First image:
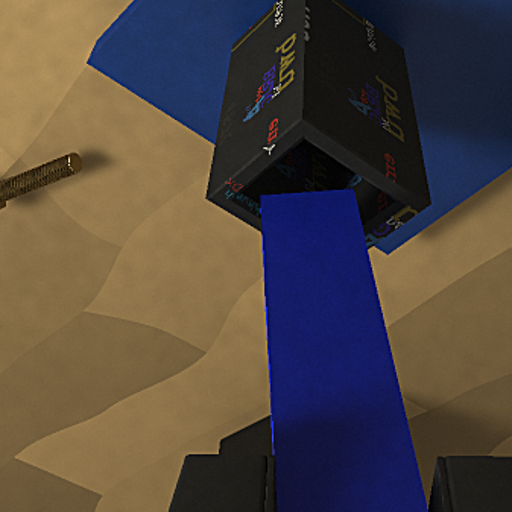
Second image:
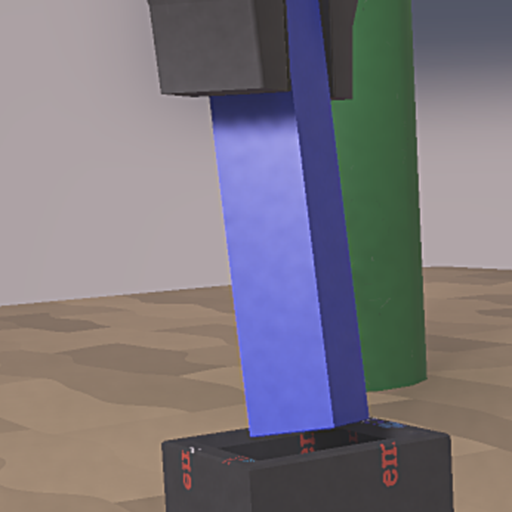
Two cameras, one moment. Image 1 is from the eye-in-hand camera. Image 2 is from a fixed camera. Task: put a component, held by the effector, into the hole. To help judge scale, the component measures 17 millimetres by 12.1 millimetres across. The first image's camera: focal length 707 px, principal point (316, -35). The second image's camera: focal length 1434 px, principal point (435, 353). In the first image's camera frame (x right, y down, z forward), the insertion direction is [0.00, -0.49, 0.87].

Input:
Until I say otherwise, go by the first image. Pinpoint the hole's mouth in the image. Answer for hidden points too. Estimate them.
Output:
(318, 202)

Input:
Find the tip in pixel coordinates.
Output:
(307, 217)

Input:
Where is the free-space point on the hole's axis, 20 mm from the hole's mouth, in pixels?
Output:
(318, 300)

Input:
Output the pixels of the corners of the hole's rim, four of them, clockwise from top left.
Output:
(239, 199), (304, 144), (397, 206), (331, 255)

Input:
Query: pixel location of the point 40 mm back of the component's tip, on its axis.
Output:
(336, 432)

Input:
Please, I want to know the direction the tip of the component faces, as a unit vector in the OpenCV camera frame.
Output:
[-0.11, -0.39, 0.91]

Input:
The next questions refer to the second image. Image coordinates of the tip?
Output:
(312, 428)

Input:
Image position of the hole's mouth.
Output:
(304, 436)

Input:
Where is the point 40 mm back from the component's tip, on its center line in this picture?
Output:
(277, 148)

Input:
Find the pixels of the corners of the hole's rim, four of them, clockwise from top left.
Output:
(203, 440), (340, 418), (406, 433), (263, 457)

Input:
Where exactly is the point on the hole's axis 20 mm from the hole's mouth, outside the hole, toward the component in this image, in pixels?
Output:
(296, 298)

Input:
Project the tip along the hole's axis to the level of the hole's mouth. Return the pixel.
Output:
(312, 439)

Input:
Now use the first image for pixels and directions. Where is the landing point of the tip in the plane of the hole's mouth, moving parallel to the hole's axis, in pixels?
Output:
(307, 210)

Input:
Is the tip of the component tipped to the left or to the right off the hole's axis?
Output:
Left

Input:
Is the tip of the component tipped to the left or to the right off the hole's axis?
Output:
Left

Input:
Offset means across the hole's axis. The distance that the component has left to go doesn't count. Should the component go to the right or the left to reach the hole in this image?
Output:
The right

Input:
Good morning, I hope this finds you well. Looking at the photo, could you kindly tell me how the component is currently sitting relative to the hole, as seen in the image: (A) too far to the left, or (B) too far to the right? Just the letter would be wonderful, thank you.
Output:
A

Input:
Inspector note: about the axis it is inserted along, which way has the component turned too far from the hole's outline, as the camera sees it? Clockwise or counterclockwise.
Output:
counterclockwise

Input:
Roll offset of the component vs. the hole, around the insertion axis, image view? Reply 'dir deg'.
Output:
ccw 42

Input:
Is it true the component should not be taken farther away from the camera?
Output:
Yes

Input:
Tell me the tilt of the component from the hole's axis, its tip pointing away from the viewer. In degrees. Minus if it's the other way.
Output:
6

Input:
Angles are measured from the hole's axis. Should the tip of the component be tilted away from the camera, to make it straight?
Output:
No
